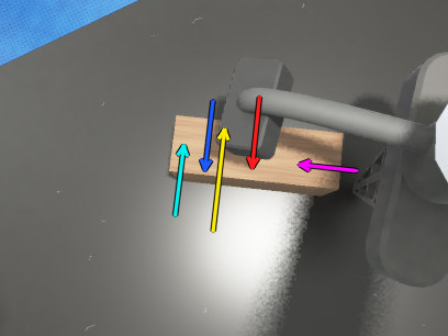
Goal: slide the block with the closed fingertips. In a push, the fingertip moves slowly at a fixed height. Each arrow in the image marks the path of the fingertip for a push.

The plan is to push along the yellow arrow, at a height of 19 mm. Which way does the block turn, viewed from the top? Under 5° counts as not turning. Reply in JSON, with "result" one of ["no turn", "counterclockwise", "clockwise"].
{"result": "clockwise"}
